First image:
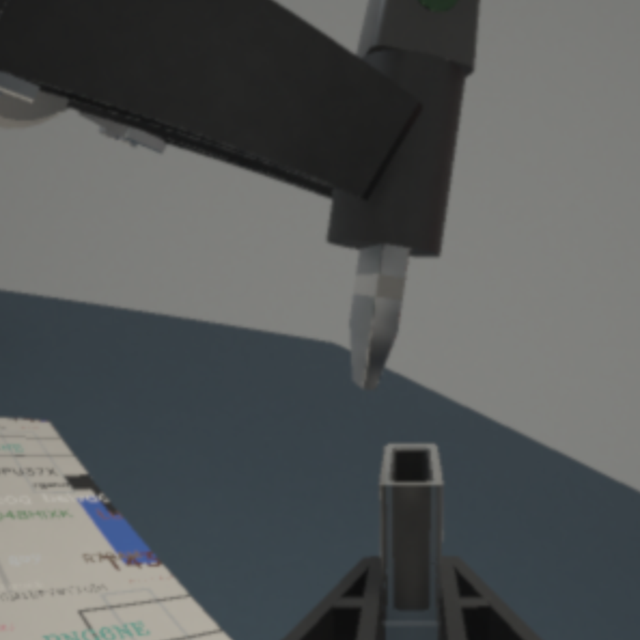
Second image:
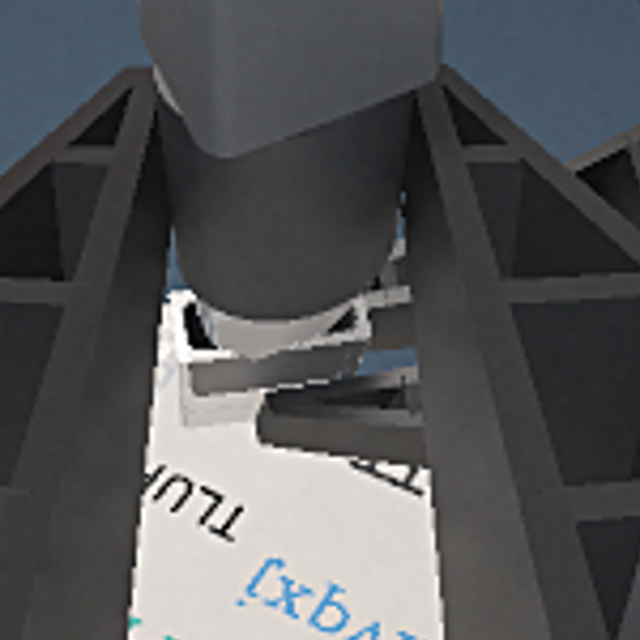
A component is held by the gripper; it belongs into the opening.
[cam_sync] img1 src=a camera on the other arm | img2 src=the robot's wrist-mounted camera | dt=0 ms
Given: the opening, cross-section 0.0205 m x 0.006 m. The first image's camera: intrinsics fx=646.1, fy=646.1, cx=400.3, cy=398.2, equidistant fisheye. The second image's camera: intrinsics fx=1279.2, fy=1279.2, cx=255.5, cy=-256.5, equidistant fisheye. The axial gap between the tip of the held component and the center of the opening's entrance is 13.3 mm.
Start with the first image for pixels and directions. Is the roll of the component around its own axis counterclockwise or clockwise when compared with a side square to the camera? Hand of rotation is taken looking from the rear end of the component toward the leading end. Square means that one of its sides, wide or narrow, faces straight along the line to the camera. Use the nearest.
Counterclockwise
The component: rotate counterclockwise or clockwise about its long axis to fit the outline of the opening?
Clockwise
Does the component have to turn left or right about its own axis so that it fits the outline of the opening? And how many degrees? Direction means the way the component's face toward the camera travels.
Left, 15.3 degrees
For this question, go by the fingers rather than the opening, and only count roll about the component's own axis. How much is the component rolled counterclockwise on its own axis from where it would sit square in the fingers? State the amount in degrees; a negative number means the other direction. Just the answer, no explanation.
24.9
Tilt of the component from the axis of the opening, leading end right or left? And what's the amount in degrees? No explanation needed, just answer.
Left, 8.6 degrees
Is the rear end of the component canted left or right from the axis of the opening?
Right
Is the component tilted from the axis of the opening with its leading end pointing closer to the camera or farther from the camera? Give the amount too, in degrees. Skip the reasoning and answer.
Closer, 1.4 degrees
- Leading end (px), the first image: (363, 385)
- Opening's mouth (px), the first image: (411, 463)
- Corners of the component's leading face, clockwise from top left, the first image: (352, 380), (364, 381), (375, 390), (362, 389)
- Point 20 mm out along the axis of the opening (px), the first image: (410, 344)
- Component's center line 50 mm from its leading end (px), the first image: (406, 88)
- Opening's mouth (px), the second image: (269, 316)
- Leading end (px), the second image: (287, 339)
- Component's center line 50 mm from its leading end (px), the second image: (287, 65)
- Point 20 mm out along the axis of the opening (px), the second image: (277, 256)
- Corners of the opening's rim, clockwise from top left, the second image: (184, 304), (346, 283), (355, 326), (190, 348)
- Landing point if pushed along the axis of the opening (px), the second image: (281, 373)
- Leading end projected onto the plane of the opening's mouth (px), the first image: (365, 463)
